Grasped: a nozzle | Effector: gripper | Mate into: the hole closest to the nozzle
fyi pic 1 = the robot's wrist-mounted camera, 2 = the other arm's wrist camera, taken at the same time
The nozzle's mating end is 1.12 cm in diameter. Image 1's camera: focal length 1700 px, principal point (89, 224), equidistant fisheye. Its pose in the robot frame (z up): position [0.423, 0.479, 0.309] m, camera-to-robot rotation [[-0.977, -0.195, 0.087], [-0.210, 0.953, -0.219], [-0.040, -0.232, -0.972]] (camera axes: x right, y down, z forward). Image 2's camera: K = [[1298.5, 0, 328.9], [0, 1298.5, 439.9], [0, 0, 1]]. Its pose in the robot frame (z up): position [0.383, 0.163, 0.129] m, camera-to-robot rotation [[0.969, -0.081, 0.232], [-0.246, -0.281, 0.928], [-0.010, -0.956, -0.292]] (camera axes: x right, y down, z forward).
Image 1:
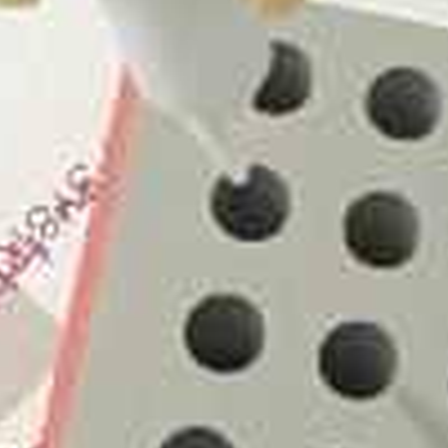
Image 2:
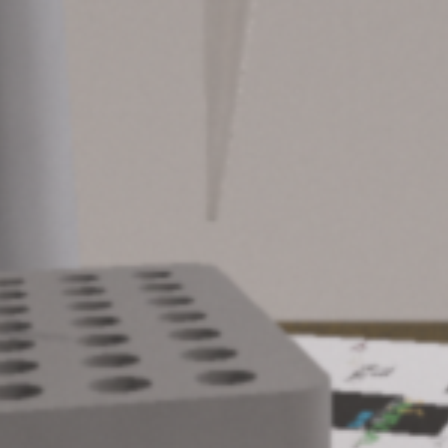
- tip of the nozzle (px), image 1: (238, 175)
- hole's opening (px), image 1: (250, 203)
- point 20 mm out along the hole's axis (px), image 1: (258, 166)
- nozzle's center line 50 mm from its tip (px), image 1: (199, 50)
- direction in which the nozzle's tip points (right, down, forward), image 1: [0.16, 0.23, 0.96]
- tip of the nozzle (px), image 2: (212, 218)
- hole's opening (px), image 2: (208, 354)
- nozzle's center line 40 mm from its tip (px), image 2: (228, 8)
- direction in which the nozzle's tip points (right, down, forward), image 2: [-0.10, 0.97, 0.24]
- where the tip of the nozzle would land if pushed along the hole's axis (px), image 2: (216, 349)
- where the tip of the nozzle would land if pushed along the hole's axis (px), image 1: (230, 223)

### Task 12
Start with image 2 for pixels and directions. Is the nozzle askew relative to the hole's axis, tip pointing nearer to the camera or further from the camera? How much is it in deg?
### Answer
nearer, 3°

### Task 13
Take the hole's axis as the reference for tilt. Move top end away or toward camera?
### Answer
toward

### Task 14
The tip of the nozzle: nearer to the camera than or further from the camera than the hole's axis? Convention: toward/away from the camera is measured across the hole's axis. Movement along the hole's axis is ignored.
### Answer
further

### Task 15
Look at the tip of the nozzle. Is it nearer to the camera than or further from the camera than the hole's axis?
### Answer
further

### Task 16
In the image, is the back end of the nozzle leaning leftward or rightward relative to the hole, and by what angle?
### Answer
Rightward, 7°

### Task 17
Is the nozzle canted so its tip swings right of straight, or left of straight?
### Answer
Left

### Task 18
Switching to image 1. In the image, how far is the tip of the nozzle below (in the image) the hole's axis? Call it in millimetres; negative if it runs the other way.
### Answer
3

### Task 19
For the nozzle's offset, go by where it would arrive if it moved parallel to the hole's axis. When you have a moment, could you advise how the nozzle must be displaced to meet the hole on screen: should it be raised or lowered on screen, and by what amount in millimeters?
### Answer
Raised, 3 mm

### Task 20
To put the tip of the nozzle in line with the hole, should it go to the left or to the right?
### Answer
right

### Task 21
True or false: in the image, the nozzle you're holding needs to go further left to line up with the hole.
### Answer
False
